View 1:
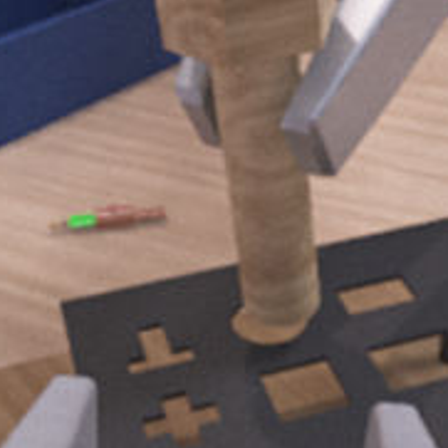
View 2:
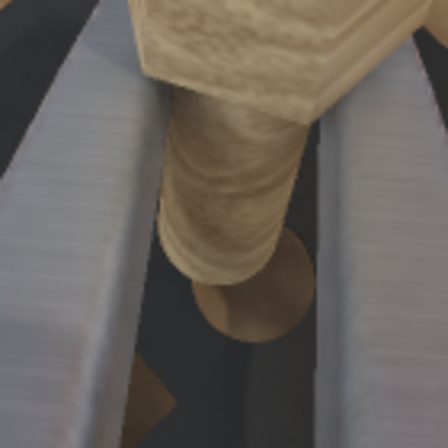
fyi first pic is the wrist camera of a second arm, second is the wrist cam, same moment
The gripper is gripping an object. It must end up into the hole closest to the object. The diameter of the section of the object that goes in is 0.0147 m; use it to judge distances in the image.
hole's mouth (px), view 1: (269, 318)
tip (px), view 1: (281, 301)
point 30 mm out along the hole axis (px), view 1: (264, 196)
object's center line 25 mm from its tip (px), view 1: (270, 198)
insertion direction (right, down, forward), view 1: [0.05, 0.82, 0.57]
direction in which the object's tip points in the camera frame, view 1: [0.11, 0.79, 0.60]
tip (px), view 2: (219, 223)
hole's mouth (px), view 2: (254, 275)
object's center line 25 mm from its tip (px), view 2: (235, 136)
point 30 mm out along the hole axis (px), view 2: (270, 198)
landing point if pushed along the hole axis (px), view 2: (216, 244)
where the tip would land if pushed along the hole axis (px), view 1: (282, 335)
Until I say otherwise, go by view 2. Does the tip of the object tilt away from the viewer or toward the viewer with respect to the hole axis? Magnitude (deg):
4 deg toward
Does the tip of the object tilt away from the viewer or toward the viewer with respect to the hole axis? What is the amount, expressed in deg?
4 deg toward
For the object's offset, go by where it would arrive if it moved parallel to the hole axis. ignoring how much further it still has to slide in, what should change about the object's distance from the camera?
make it closer
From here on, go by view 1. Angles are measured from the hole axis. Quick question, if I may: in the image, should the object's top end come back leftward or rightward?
It should come back 3° rightward.
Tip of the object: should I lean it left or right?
Left.
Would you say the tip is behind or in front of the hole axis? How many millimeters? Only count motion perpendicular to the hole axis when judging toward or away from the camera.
5.5 mm in front
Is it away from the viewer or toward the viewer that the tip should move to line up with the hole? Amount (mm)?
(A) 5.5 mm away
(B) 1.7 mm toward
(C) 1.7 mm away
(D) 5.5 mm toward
A
